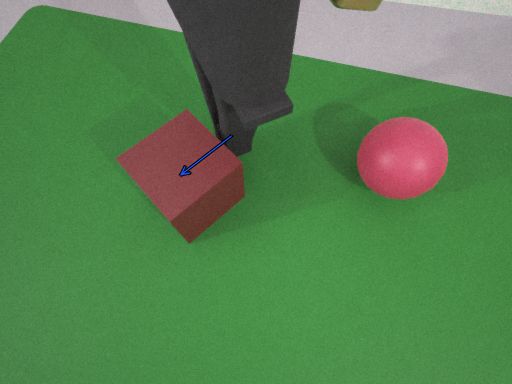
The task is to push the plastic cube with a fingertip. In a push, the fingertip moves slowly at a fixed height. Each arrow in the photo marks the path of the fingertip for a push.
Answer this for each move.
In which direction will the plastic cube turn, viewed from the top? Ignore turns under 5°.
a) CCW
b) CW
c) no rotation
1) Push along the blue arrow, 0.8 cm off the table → a
